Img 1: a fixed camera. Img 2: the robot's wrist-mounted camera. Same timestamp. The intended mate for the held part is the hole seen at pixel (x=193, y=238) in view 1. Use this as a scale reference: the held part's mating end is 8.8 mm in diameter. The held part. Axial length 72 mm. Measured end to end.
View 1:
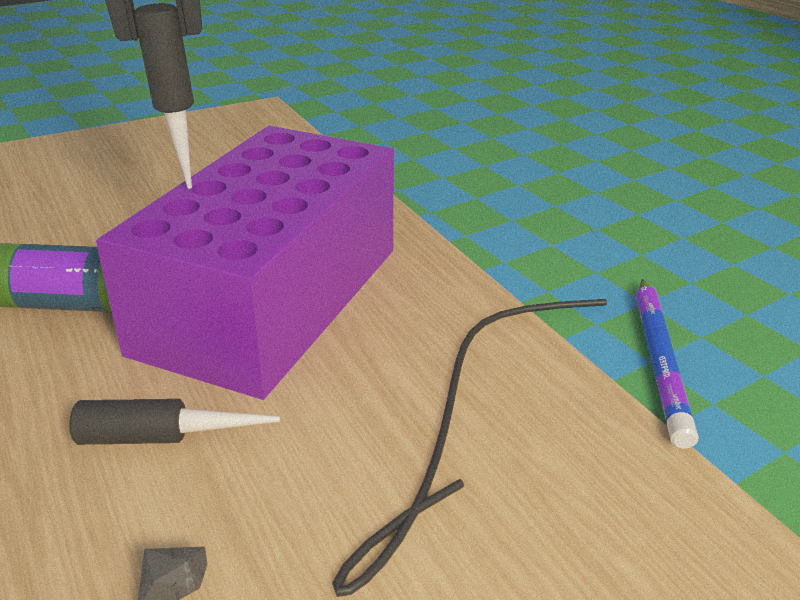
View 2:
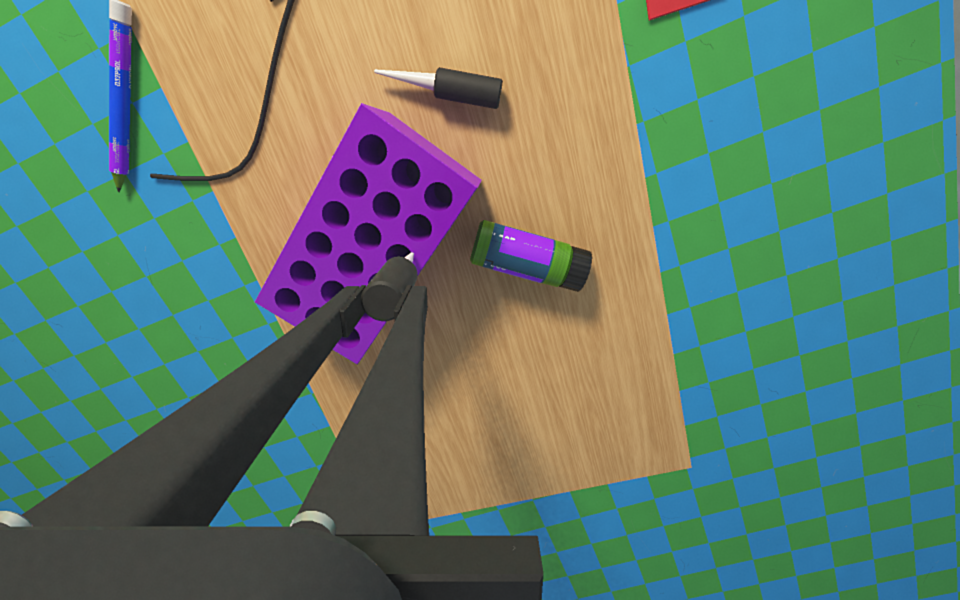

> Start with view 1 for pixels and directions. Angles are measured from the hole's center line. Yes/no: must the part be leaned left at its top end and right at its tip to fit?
no
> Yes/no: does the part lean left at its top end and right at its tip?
yes
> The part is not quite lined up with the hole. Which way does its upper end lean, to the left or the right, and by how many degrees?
To the left, 2°
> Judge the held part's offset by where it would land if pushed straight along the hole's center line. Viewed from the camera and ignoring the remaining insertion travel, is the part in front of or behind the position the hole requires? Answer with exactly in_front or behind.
behind
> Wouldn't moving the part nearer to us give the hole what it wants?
Yes
